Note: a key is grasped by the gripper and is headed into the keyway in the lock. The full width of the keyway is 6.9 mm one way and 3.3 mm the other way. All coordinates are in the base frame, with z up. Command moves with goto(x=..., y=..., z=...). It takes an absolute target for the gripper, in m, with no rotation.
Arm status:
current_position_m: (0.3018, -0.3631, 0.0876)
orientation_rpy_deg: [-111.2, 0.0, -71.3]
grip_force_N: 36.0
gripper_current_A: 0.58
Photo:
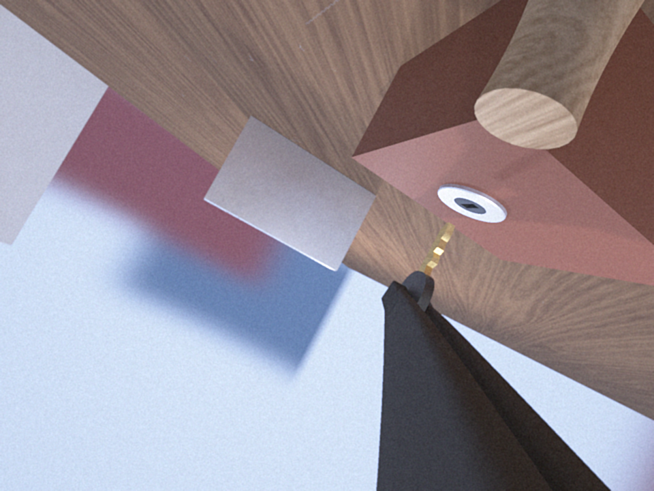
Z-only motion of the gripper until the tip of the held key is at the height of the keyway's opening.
goto(x=0.3018, y=-0.3631, z=0.0781)

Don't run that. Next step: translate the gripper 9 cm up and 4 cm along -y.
goto(x=0.3018, y=-0.4031, z=0.1776)
